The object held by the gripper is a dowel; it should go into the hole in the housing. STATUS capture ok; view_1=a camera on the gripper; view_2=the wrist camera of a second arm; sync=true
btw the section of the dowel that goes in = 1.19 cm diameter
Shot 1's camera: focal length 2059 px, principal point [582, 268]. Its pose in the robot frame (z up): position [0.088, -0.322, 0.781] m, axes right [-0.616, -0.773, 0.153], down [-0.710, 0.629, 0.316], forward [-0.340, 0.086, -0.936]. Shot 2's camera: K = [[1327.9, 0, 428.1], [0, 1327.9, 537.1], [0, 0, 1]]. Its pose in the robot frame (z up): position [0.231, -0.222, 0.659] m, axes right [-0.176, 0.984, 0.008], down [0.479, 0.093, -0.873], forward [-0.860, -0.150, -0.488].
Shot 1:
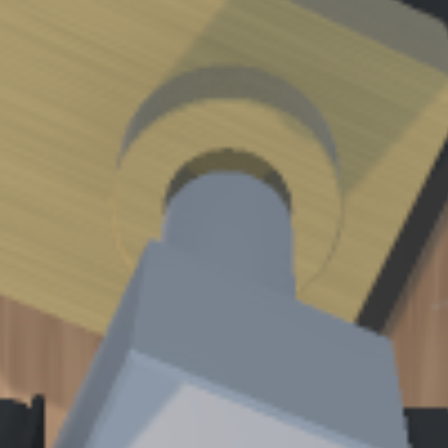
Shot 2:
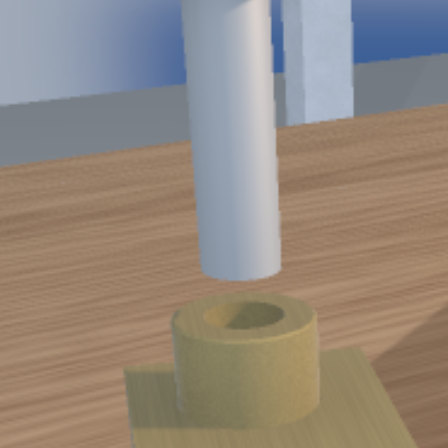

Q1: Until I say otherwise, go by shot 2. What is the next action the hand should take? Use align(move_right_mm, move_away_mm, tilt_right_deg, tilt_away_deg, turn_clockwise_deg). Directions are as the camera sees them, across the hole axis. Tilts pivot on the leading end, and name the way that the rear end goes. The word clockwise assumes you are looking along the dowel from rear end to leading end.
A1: align(0.0, 0.0, 0, 0, 0)
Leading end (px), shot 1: [227, 233]
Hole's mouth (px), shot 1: [228, 210]
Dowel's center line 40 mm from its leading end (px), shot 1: [218, 395]
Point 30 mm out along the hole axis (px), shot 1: [225, 316]
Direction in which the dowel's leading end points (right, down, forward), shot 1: [-0.15, -0.32, 0.94]
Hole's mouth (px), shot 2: [244, 314]
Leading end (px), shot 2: [241, 267]
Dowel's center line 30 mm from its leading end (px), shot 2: [228, 56]
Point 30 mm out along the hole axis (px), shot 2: [231, 111]
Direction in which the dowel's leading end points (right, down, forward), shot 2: [-0.01, 0.87, 0.49]
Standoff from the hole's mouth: 7.4 mm
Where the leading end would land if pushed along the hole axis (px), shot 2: [244, 314]
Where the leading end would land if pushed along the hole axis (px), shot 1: [228, 210]
